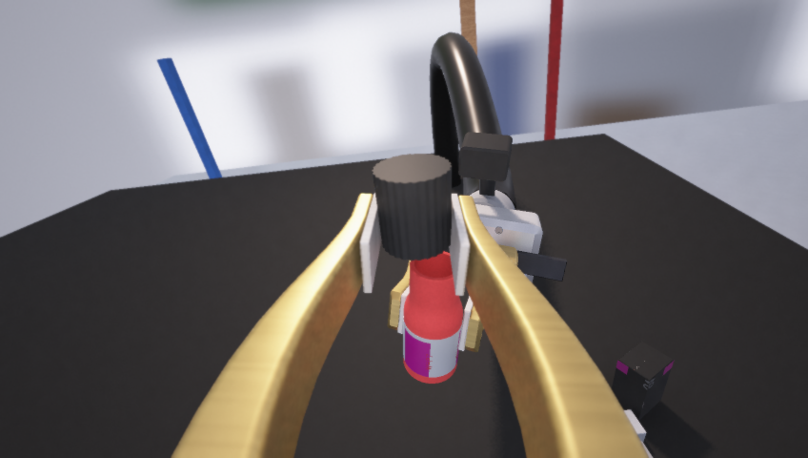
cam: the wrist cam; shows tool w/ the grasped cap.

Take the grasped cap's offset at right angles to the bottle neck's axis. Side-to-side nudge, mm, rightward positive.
7.2 mm

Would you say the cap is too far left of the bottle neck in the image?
Yes

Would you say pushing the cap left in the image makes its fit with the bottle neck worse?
Yes

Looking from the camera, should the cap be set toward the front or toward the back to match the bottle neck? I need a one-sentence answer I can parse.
It should be set toward the front.

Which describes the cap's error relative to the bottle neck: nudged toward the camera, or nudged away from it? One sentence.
It's nudged away from the camera.

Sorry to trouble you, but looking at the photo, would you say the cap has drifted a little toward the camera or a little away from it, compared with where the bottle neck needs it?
away

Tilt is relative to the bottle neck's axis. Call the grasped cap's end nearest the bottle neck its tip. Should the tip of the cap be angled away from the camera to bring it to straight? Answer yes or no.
no

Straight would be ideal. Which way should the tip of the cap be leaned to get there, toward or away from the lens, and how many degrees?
Toward the lens, 2°

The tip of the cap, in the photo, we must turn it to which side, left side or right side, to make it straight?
left

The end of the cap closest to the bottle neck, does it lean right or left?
It leans right.
